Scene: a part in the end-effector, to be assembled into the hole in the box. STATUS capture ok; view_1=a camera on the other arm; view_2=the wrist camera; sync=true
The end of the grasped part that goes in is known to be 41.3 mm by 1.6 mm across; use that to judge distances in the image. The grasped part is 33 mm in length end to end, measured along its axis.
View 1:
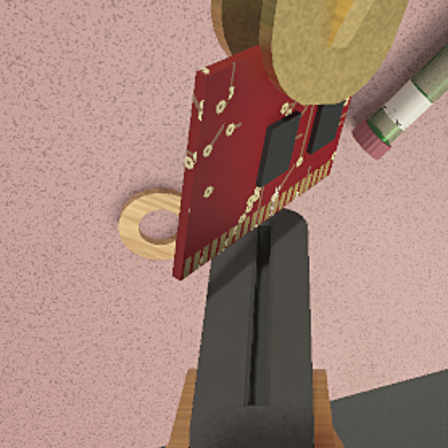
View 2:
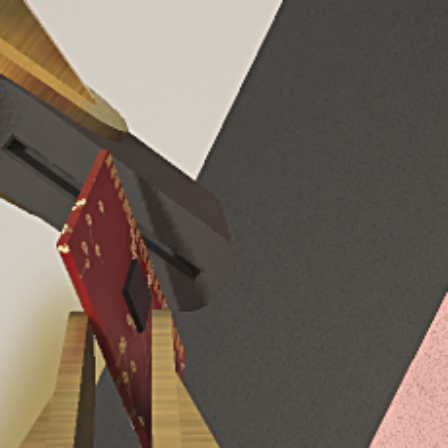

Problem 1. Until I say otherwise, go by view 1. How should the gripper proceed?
Swing the part's tail end 10° left, pivoting on its leading end. Twist it 35° counterclockwise, as seen from its tail end. Shift the part 8 mm to the near side. Then slide it straight in.

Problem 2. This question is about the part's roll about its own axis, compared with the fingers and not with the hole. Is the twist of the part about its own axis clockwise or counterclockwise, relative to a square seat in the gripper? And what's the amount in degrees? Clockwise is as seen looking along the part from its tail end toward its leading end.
18° counterclockwise
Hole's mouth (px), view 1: (261, 300)
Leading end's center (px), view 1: (259, 220)
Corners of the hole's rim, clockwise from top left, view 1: (258, 222), (271, 222), (265, 402), (248, 402)
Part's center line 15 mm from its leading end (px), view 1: (276, 142)
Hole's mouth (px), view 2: (106, 212)
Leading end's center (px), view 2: (144, 257)
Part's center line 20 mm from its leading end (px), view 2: (128, 321)
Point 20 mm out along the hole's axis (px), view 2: (100, 251)
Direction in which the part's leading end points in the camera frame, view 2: [0.07, -0.42, 0.91]
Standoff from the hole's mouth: 10 mm
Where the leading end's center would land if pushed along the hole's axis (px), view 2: (145, 237)
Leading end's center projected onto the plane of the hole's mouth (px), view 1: (260, 266)
